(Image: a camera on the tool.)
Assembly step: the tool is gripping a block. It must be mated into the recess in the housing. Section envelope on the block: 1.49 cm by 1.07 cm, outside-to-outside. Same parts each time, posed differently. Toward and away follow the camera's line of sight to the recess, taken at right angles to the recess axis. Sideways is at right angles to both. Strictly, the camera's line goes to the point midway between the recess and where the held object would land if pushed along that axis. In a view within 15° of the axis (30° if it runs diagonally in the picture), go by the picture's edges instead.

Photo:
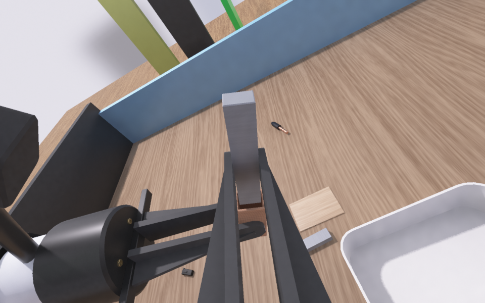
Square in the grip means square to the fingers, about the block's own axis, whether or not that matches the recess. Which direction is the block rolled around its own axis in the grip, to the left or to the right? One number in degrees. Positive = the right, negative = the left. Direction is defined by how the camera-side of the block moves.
0
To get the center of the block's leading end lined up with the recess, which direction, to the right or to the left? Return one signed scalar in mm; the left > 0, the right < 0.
0.0
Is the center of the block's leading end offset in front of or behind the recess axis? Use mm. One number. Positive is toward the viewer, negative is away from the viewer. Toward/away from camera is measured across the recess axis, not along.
0.0
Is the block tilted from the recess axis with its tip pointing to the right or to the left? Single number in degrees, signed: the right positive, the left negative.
0
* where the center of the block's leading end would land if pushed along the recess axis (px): (249, 199)
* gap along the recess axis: 2.9 mm

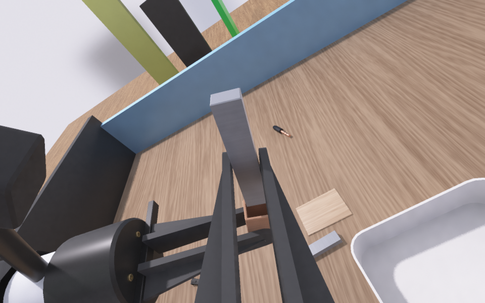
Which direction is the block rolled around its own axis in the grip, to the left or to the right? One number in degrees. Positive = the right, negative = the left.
0
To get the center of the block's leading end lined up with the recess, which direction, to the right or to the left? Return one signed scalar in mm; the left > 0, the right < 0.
-0.2
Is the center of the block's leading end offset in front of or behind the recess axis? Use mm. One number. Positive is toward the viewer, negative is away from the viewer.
-2.7
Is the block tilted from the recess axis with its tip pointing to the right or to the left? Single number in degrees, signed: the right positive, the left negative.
5
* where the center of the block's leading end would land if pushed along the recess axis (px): (257, 204)
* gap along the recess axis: 6.8 mm

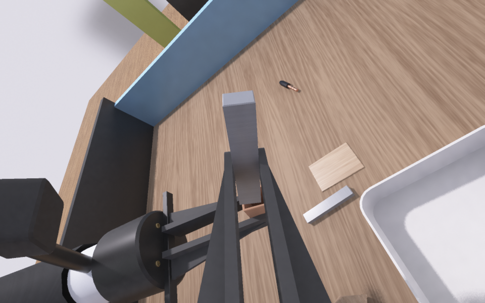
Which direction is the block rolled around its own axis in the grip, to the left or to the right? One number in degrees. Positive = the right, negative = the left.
0
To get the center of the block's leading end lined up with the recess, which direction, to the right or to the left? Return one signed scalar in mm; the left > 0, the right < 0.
-0.3
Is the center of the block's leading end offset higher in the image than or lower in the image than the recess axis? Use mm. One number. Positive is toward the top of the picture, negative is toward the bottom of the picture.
-4.9
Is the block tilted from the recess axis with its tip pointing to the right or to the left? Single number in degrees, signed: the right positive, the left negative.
-12
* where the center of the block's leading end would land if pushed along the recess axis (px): (254, 203)
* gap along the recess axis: 12.6 mm

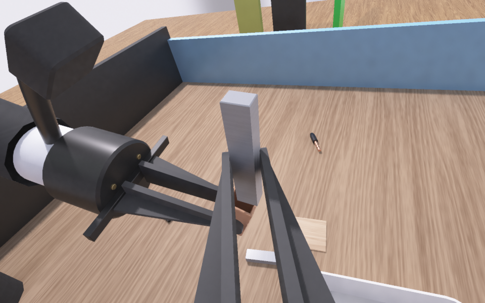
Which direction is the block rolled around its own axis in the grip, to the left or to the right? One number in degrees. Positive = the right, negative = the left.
-26
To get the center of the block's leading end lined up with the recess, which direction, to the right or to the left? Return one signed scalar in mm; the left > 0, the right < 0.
3.7
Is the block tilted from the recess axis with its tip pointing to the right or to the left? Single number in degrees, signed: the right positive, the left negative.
17
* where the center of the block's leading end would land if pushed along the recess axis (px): (247, 202)
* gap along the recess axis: 8.0 mm

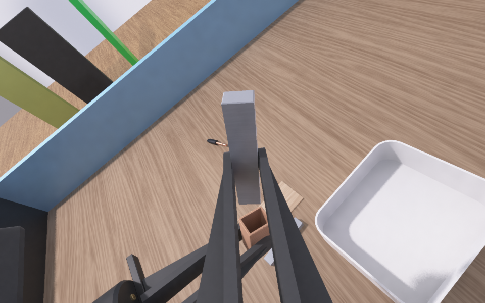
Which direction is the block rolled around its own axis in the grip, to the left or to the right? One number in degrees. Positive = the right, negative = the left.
-7
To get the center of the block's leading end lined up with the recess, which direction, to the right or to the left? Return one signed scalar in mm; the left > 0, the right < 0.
-2.4
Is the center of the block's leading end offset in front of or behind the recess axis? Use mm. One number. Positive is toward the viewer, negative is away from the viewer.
-4.7
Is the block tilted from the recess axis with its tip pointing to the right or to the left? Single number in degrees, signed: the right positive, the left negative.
0
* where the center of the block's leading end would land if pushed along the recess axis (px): (251, 214)
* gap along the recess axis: 22.5 mm

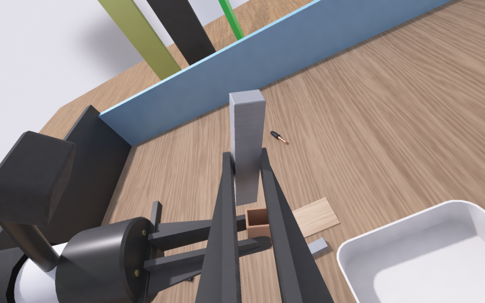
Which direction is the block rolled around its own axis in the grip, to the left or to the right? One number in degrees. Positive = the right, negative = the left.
10
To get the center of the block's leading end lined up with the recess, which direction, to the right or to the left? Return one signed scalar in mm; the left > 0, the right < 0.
-10.3
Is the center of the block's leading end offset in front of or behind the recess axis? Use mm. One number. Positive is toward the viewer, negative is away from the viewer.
-0.1
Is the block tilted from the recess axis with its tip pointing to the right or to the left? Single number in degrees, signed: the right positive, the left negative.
-3
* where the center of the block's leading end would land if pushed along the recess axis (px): (246, 217)
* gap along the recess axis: 26.1 mm
